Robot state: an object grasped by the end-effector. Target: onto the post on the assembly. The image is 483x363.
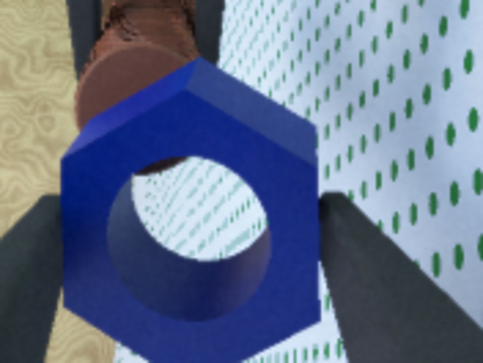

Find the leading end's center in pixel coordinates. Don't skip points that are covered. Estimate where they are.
(202, 187)

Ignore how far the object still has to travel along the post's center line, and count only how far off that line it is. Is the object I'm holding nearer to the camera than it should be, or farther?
It's farther than it should be.

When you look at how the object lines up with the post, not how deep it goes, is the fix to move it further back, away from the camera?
No

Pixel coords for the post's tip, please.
(140, 110)

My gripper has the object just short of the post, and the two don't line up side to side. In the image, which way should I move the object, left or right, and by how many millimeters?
Left, 11.1 mm

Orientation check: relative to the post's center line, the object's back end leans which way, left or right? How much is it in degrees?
7 deg left

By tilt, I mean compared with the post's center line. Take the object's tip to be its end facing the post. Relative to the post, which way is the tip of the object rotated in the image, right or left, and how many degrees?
Right, 7 degrees

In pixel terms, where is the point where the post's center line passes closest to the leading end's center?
(140, 114)

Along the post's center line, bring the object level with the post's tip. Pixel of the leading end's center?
(202, 182)

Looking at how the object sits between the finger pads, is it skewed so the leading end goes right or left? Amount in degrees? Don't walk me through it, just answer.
7 deg right
